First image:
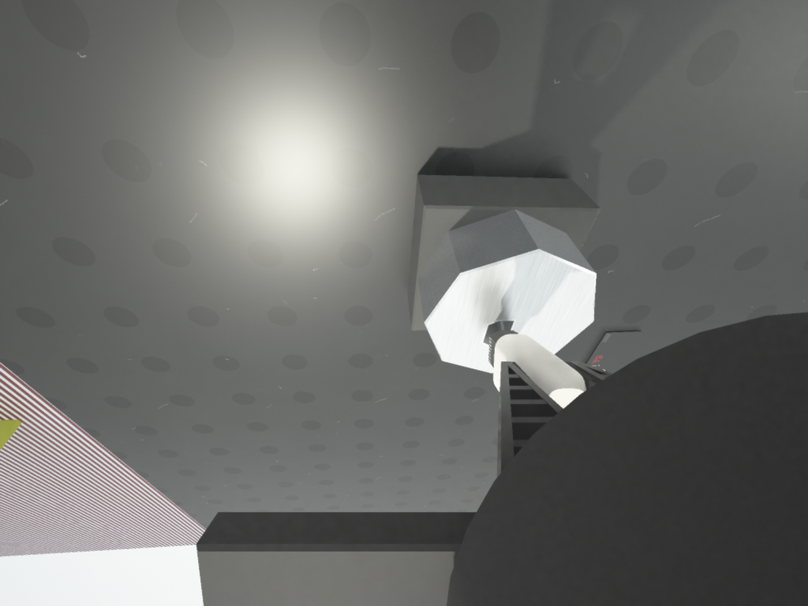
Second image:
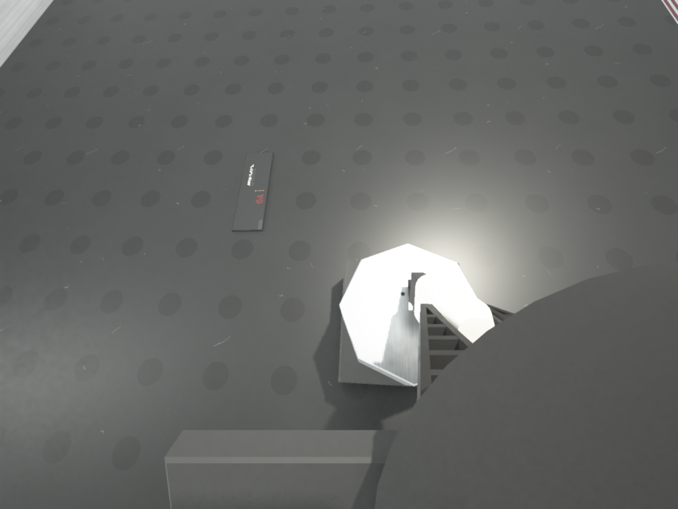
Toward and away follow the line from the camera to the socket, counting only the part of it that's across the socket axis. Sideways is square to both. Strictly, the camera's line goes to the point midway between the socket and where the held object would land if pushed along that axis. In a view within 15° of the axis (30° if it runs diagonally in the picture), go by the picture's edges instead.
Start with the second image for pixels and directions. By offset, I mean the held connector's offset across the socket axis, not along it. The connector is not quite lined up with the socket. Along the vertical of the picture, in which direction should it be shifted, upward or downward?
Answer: Downward

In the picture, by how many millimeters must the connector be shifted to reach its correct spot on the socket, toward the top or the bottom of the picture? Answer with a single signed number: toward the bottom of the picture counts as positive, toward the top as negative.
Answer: +2 mm

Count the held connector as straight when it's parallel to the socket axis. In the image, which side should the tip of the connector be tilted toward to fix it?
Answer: Right

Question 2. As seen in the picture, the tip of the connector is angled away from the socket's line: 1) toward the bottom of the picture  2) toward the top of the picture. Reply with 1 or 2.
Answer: 2

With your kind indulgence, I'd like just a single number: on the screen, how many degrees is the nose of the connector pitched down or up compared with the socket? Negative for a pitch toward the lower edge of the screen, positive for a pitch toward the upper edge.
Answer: +34°
